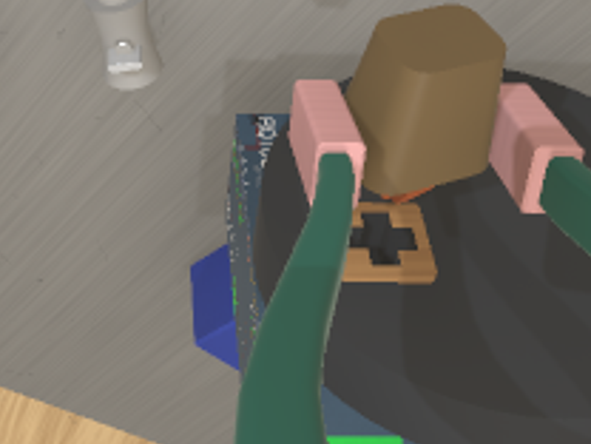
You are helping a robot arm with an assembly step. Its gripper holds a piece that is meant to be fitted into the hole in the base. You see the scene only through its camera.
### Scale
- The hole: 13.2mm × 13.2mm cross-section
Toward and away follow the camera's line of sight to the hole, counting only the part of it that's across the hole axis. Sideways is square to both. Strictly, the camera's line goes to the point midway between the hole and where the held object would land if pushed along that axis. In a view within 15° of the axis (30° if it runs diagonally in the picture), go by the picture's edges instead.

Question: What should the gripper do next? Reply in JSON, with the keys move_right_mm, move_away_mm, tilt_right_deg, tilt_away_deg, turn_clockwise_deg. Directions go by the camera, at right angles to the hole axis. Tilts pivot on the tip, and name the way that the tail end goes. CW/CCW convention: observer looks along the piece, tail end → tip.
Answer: {"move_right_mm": 0.0, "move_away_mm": 0.0, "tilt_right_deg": -1, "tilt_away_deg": 0, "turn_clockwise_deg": 20}
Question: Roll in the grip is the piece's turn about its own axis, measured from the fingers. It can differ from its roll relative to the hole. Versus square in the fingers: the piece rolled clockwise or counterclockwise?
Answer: counterclockwise
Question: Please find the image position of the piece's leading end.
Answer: (393, 192)
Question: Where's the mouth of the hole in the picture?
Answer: (380, 238)
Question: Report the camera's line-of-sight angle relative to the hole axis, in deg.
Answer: 42
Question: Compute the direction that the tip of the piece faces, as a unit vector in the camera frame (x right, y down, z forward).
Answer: [-0.01, 0.72, 0.69]
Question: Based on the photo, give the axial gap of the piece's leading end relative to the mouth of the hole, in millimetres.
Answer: 12.7
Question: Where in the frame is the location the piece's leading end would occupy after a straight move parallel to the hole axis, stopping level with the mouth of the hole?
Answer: (380, 238)
